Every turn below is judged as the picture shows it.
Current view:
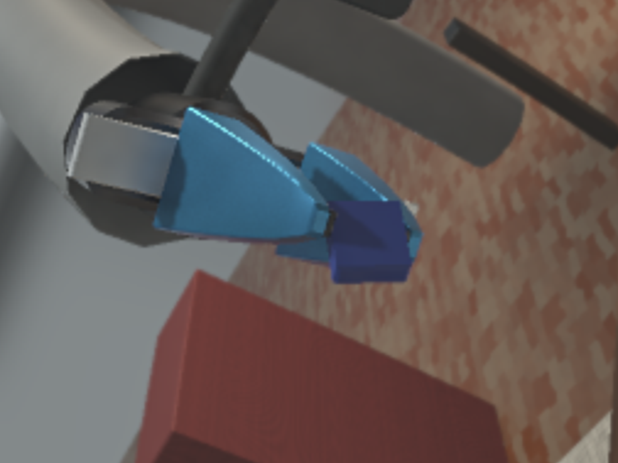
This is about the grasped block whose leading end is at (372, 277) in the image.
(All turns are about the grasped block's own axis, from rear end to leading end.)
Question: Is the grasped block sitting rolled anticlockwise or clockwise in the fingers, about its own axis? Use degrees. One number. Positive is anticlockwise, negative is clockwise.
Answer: 22

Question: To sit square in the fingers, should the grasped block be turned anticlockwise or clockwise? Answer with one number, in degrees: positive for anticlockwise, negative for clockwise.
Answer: -22
